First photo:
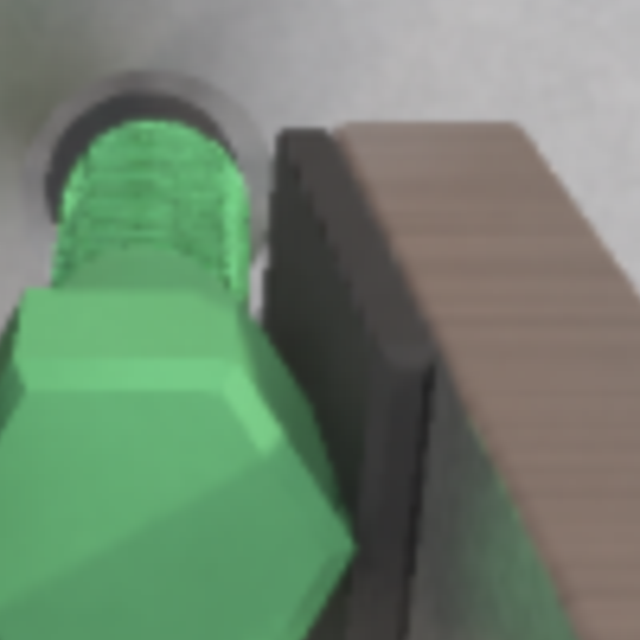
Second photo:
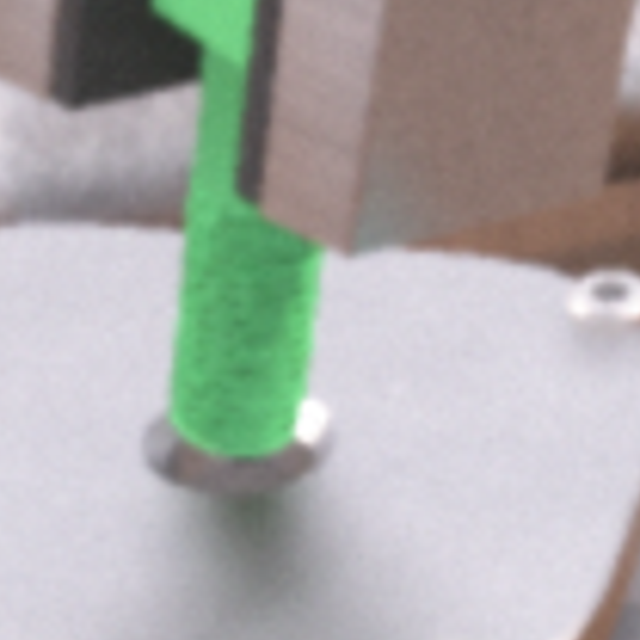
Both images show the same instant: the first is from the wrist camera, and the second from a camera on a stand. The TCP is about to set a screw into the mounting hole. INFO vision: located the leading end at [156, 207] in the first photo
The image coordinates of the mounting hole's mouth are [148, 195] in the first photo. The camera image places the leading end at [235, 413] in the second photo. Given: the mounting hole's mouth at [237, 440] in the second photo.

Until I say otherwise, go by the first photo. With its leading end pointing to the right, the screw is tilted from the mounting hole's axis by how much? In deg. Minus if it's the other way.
12

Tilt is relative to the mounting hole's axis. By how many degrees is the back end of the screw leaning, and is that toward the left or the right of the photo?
12°, toward the left.

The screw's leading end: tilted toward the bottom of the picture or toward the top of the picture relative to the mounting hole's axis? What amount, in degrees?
0 degrees

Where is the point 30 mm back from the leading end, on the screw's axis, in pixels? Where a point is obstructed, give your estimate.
[137, 462]

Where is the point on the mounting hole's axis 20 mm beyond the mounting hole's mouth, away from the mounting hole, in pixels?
[251, 348]

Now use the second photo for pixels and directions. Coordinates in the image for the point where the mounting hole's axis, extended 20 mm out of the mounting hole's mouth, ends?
[214, 138]

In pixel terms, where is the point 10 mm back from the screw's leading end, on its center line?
[250, 280]

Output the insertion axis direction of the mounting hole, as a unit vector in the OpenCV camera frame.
[0.09, 0.82, 0.56]

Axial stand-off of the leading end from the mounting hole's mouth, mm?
1.9 mm

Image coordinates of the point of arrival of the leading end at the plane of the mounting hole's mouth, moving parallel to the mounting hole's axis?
[237, 441]

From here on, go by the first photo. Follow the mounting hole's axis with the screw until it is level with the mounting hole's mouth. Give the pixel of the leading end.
[148, 194]
